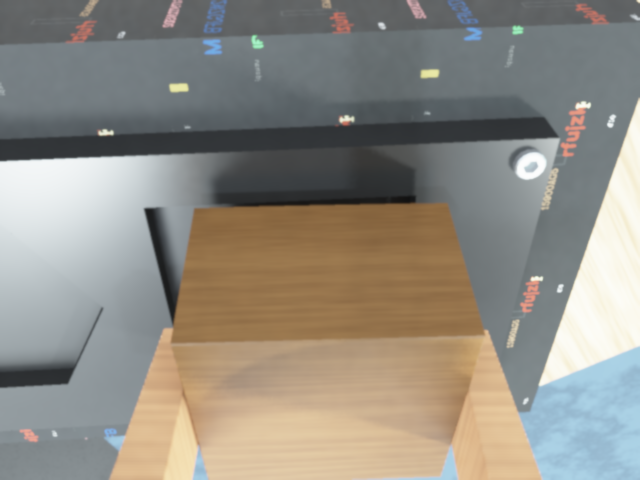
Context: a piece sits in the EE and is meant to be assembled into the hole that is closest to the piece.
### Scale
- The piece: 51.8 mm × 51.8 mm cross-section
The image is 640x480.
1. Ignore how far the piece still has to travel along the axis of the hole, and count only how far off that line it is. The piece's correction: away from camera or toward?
Away from the camera.
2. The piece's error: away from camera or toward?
Toward the camera.
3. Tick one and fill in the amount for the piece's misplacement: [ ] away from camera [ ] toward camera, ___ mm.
Toward camera, 6.7 mm
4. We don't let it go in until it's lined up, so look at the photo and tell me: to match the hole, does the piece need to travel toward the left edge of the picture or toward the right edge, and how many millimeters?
Toward the left edge, 8.1 mm
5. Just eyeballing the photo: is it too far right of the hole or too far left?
It's too far right.
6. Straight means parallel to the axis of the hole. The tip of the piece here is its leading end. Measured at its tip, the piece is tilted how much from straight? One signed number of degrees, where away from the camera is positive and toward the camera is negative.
-5°
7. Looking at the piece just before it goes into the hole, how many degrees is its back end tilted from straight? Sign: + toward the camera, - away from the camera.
-5°
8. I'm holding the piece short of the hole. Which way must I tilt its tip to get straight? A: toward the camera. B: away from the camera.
B
